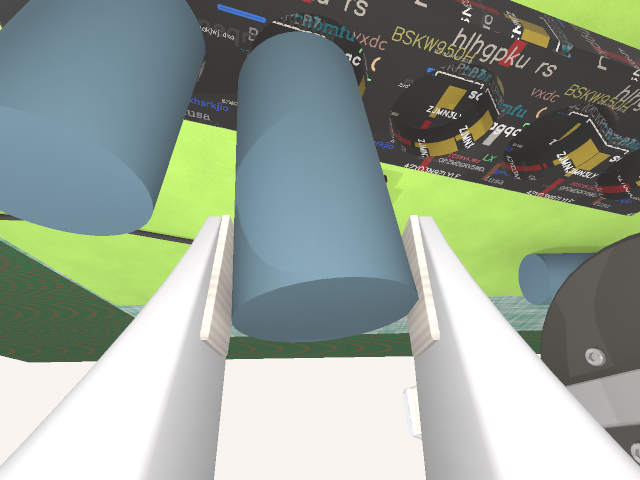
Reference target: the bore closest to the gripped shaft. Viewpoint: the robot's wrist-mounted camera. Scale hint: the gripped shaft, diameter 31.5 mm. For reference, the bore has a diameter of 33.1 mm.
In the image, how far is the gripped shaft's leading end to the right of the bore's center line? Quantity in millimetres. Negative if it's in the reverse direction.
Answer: -2.2
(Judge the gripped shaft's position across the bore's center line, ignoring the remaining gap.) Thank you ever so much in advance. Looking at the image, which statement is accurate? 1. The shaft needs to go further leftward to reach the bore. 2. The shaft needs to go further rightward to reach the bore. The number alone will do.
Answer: 2
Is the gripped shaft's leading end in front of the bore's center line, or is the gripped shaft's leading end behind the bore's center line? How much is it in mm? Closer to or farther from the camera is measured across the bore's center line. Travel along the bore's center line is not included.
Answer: Behind, 1.5 mm
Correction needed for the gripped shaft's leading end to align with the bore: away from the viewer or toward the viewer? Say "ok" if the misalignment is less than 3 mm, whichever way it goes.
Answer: ok
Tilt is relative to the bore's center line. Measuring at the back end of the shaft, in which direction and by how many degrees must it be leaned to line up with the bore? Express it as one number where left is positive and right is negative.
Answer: +6°
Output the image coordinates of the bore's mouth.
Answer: (306, 80)
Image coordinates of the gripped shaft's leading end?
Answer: (298, 93)
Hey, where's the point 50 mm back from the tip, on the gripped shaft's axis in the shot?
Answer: (318, 255)
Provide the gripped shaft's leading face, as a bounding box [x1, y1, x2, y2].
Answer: [238, 31, 355, 139]
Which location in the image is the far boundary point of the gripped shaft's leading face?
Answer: (296, 139)
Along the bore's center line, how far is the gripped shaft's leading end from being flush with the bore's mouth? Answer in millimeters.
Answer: 3.9 mm
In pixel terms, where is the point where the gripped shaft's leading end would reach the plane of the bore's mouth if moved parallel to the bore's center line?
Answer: (298, 84)
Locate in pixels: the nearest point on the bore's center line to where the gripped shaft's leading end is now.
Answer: (306, 89)
